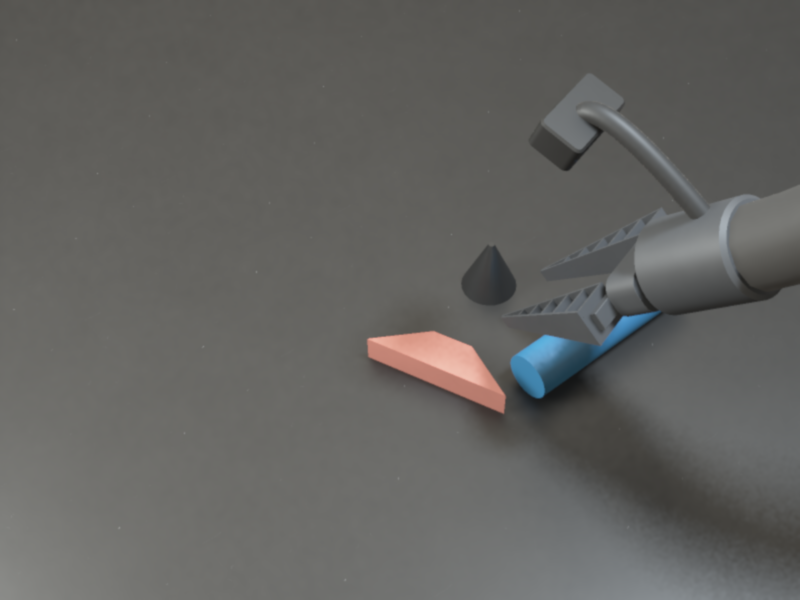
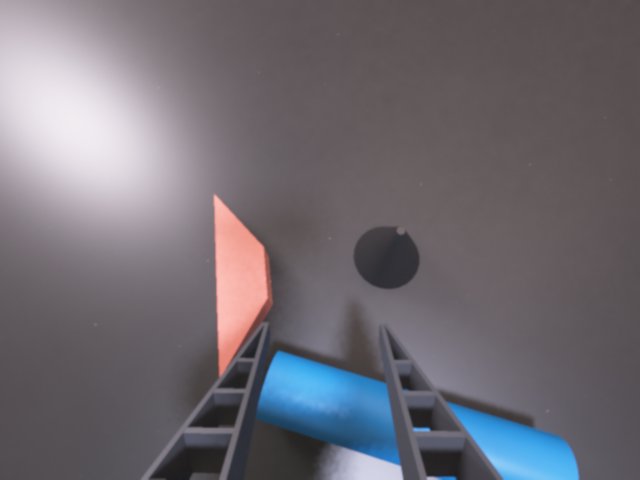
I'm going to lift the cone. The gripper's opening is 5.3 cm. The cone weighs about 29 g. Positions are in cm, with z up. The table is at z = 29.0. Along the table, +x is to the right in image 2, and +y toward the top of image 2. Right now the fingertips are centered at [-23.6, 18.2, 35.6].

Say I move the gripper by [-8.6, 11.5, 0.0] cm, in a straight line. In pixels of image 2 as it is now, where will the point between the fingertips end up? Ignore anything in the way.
[181, 134]

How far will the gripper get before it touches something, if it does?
All the way

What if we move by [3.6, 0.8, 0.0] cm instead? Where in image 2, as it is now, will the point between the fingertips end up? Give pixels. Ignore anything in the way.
[397, 314]

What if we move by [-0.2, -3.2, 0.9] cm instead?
[320, 404]
